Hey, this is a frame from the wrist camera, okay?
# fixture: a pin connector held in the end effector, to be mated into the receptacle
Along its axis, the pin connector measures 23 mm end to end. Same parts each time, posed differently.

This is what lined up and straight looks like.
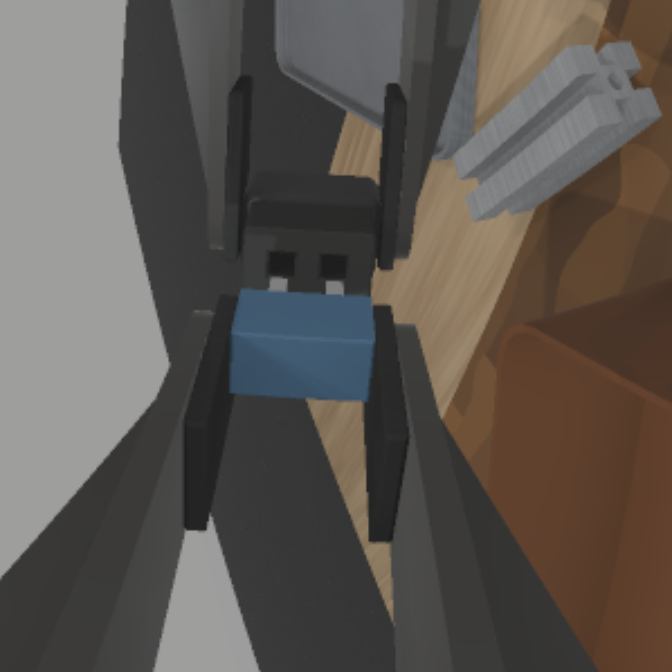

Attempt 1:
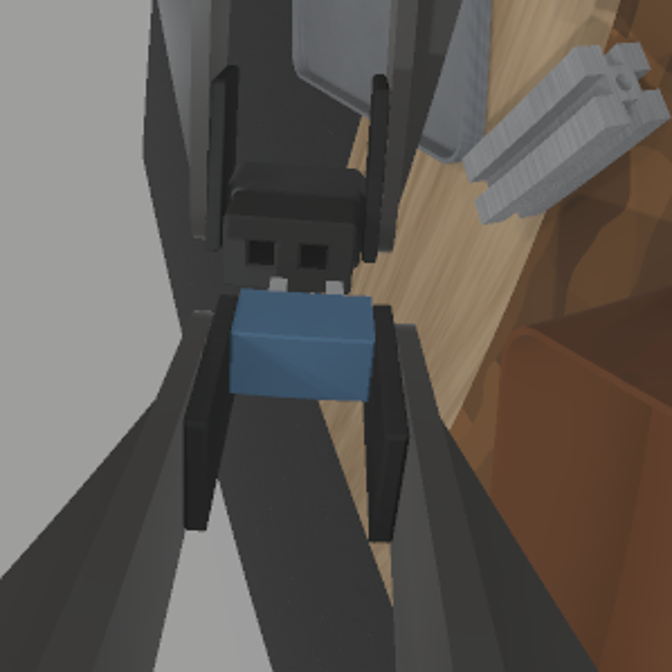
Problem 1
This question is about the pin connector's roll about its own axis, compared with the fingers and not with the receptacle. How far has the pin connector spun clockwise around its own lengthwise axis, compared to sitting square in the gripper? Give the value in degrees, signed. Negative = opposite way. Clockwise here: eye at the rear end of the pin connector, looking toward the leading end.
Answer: 0
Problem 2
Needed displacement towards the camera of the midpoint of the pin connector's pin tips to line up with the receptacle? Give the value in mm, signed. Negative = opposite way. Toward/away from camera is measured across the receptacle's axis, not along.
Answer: 1.5

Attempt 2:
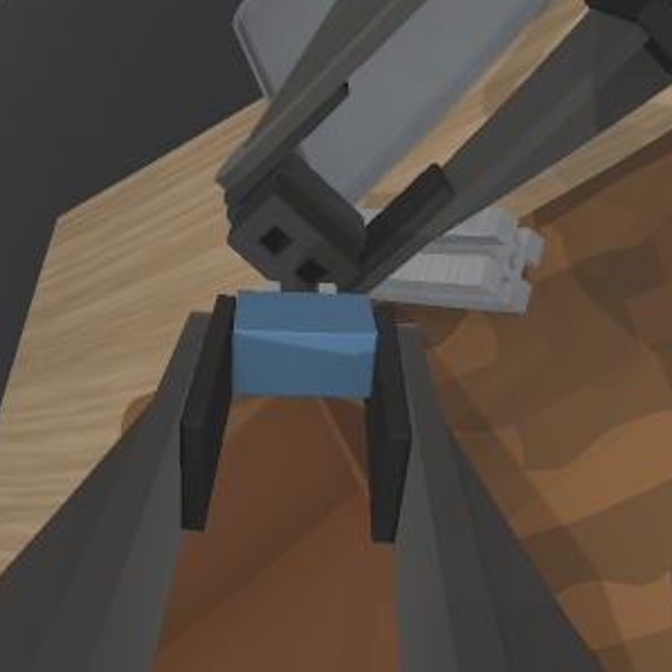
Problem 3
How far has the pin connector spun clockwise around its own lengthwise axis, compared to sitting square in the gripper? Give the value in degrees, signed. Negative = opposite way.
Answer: 0
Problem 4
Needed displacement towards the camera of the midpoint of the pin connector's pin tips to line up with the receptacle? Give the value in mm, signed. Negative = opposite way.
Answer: -1.9

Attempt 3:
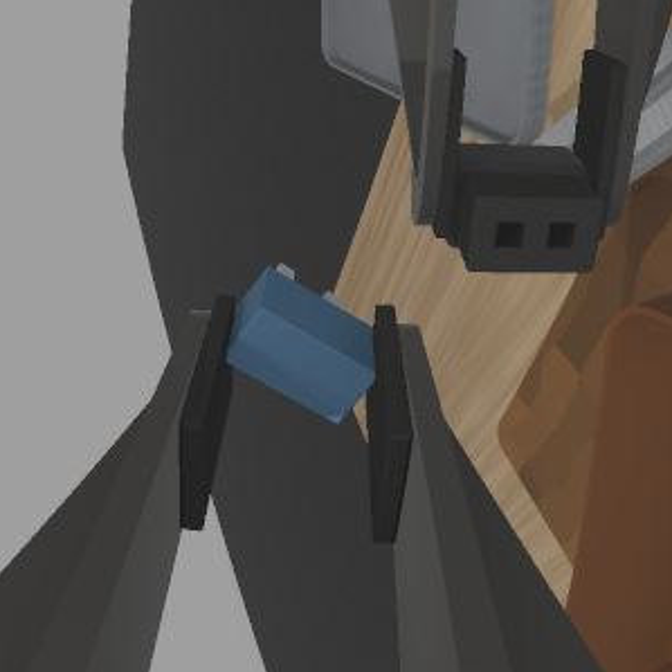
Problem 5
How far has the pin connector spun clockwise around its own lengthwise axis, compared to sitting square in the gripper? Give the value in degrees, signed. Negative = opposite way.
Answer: 30

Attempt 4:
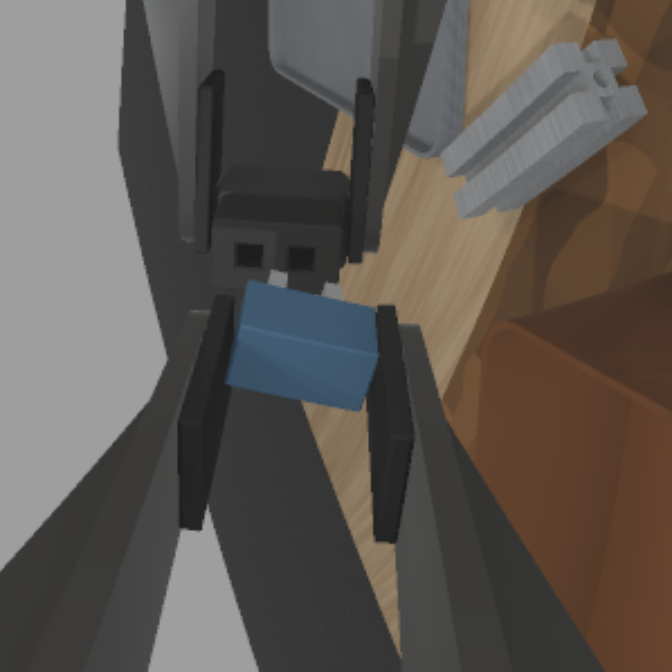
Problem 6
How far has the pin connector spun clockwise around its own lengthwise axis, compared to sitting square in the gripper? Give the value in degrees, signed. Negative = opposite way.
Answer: 11

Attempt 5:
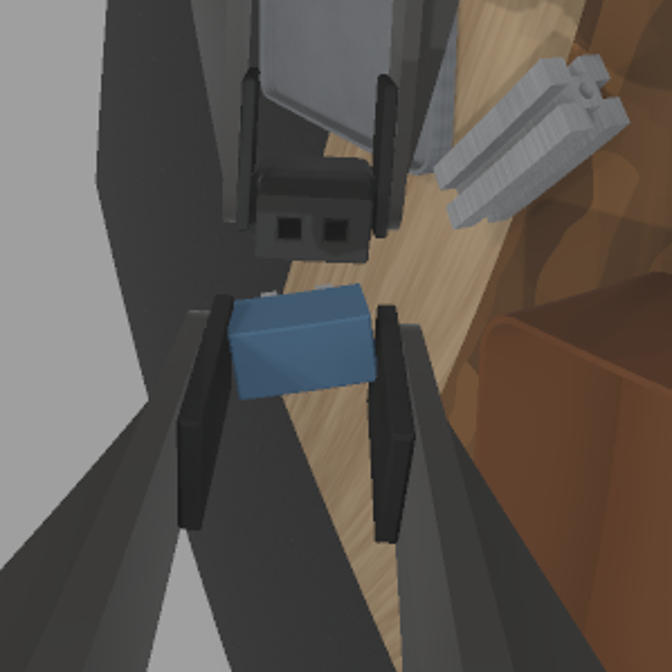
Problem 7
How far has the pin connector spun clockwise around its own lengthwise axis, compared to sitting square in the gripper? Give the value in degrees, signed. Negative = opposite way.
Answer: -11
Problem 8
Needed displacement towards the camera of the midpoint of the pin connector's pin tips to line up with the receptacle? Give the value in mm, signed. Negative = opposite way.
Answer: 1.5
